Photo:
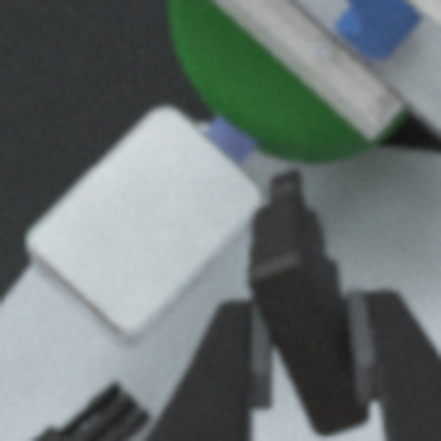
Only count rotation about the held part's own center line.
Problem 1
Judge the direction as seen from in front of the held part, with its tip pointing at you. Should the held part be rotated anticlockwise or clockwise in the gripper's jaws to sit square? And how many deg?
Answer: 18 deg anticlockwise

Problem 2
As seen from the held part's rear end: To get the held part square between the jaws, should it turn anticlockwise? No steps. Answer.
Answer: no

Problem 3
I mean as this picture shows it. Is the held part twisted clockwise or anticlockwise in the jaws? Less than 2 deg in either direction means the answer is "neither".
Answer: anticlockwise
